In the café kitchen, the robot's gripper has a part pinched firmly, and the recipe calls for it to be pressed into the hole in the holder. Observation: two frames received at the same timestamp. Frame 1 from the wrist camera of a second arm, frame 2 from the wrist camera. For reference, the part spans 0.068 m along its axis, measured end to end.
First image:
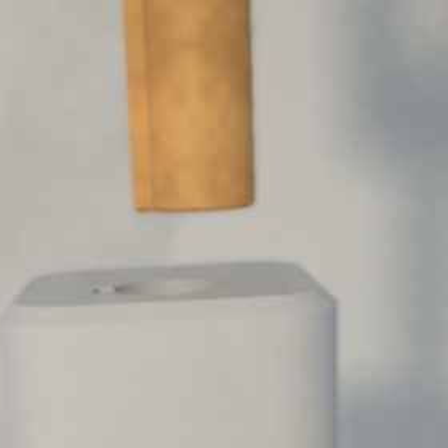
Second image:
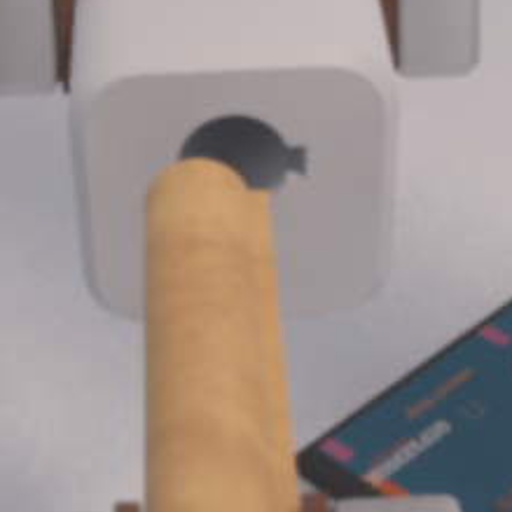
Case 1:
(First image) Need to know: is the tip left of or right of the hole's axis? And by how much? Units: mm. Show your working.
Tip at [203, 208], hole at [166, 286]
Gap along the axis ≈ 7.8 mm
Pushed straight in, it lands at [205, 285]
Its miss has a component of 38.8 px right
Scale that way ≈ 9.65 px/mm
Offset = 38.8 / 9.65 = 4.0 mm
=> right, 4.0 mm

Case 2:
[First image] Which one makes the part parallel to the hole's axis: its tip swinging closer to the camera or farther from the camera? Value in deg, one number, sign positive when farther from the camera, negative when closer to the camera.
-1
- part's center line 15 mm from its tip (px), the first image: [197, 50]
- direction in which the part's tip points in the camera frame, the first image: [0.06, 0.95, 0.30]
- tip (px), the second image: [196, 203]
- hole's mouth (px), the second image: [233, 164]
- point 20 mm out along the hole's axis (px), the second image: [241, 277]
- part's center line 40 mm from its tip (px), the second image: [208, 467]
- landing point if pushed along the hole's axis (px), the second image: [195, 161]
